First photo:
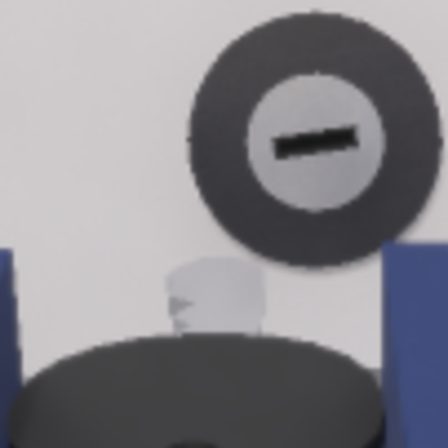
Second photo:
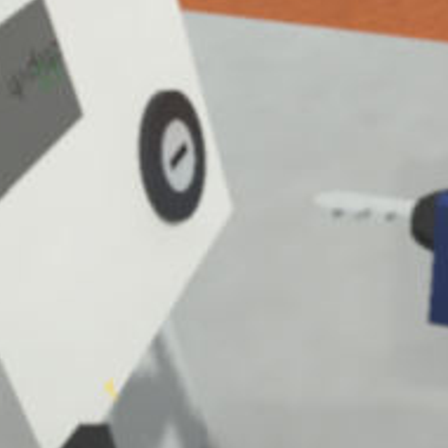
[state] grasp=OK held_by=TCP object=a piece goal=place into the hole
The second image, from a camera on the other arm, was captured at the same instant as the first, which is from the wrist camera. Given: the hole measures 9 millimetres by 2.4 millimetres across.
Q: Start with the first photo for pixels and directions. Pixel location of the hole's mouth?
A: (315, 142)
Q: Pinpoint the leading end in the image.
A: (217, 266)
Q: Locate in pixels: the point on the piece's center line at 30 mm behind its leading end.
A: (200, 407)
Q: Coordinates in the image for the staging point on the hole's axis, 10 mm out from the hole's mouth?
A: (315, 155)
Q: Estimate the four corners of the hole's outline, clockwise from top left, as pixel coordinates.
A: (271, 137), (355, 124), (359, 147), (274, 160)
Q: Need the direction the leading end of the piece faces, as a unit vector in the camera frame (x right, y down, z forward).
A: [-0.03, -0.38, 0.93]
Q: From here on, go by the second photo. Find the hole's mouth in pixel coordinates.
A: (178, 155)
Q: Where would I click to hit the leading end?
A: (315, 201)
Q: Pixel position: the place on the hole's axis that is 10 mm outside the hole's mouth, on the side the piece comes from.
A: (224, 154)
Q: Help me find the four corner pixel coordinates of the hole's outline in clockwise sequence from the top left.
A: (185, 140), (188, 150), (172, 172), (168, 161)
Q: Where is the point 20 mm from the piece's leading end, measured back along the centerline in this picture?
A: (417, 215)
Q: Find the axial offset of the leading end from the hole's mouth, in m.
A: 0.0309 m
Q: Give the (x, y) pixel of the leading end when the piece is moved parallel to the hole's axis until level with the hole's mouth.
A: (168, 204)
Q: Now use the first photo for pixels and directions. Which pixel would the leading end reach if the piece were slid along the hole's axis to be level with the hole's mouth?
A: (232, 209)
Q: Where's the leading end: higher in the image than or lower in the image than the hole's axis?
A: lower
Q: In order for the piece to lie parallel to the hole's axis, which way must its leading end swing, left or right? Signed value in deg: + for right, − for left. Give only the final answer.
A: 0
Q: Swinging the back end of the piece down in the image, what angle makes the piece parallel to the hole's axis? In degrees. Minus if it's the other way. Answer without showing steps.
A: -9
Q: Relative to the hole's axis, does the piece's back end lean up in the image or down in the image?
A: down
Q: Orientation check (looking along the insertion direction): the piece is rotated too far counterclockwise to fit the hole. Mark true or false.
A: False
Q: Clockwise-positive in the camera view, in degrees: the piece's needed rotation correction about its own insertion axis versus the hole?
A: -8°
